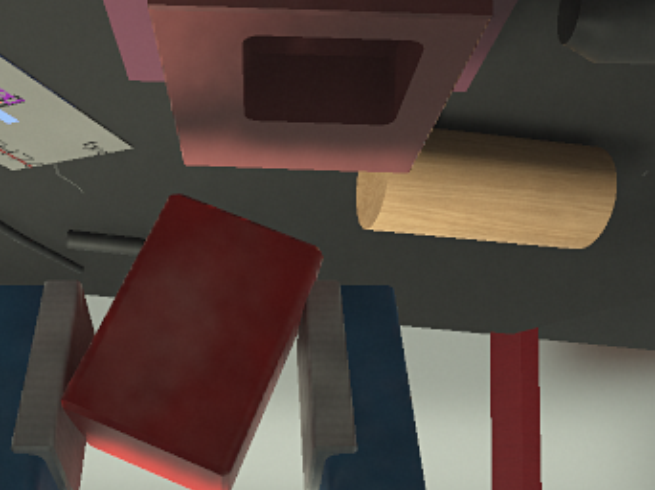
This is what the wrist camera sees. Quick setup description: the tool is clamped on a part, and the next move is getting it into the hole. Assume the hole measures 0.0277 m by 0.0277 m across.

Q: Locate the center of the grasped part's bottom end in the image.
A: (244, 255)
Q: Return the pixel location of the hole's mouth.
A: (325, 85)
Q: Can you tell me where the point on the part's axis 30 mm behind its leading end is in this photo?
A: (171, 409)
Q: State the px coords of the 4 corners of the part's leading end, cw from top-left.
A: (175, 191), (320, 247), (302, 310), (182, 262)
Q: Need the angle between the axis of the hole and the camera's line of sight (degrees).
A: 61°
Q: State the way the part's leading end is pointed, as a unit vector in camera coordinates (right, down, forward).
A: [0.39, -0.86, 0.34]
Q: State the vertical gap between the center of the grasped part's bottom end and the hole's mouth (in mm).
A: 27.6 mm
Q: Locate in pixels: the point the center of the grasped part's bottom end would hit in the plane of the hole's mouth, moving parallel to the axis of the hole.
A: (251, 107)
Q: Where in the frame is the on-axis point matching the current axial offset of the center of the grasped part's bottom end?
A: (320, 243)
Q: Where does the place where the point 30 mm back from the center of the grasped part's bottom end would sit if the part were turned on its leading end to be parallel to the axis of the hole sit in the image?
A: (236, 429)
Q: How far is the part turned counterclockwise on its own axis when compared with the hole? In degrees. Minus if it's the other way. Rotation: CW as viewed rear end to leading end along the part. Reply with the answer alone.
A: -1
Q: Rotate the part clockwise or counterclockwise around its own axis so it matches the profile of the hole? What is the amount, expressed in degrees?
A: Counterclockwise, 1°
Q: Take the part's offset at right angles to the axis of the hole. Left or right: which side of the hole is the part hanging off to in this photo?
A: left
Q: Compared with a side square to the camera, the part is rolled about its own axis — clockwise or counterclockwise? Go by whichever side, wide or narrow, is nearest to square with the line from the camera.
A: Counterclockwise
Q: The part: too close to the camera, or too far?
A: Too far
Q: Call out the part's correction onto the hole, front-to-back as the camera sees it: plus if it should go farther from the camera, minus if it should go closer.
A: -8.4 mm
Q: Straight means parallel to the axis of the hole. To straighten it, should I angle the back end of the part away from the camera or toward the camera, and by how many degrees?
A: Away from the camera, 13 degrees
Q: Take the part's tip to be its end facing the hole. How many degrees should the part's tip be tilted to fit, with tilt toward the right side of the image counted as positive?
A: -20°
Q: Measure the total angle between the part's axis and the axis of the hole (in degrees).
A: 23°
